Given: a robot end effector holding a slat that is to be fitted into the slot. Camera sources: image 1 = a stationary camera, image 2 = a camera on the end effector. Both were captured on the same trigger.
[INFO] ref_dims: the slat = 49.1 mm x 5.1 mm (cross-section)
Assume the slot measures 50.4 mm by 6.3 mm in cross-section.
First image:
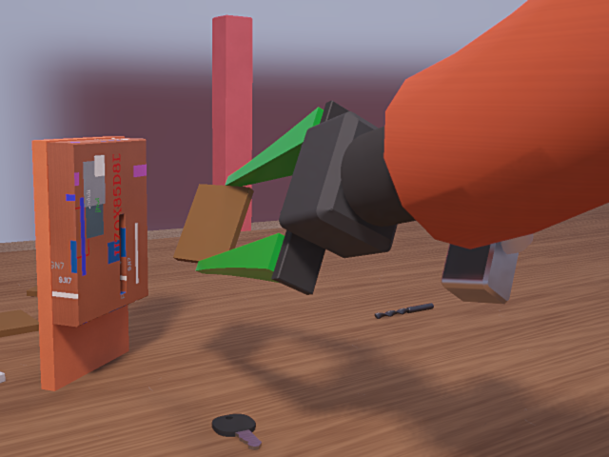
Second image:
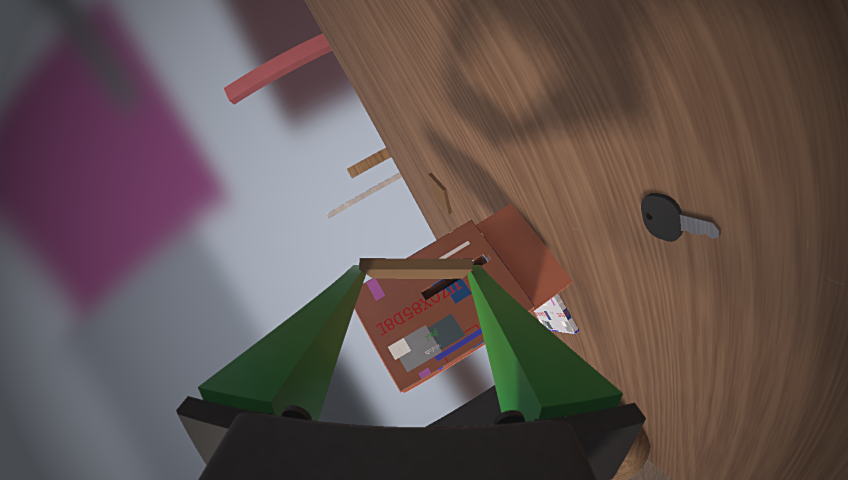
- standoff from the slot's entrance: 46.7 mm
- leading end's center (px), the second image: (417, 274)
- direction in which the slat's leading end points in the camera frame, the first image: [-0.85, -0.08, 0.52]
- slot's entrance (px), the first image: (122, 254)
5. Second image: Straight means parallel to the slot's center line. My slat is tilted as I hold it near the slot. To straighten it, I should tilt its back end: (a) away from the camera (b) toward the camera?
a
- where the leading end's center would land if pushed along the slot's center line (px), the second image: (425, 295)
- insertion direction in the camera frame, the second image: [0.10, 0.40, 0.91]
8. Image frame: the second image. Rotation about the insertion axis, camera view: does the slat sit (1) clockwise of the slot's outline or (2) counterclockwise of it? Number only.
1
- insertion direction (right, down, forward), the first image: [-0.95, -0.07, 0.31]
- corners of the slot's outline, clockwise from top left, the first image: (119, 215), (124, 214), (126, 291), (120, 293)
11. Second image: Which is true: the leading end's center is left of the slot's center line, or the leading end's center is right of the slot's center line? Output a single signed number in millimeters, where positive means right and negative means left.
-22.0
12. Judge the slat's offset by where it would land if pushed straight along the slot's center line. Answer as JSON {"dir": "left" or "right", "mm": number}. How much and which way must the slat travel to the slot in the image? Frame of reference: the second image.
{"dir": "right", "mm": 22.0}
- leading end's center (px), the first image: (188, 221)
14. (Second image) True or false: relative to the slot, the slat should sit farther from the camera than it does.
True
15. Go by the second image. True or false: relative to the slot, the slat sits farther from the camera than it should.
False
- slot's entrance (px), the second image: (454, 277)
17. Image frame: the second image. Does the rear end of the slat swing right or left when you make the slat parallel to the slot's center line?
left
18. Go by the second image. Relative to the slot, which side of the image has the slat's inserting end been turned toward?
Left
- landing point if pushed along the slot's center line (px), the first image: (121, 216)
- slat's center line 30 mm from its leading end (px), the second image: (416, 266)
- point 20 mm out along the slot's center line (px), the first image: (150, 256)
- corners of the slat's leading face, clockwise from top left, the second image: (372, 269), (462, 269), (462, 278), (372, 278)
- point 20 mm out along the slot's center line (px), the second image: (454, 267)
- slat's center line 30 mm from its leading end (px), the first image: (227, 225)
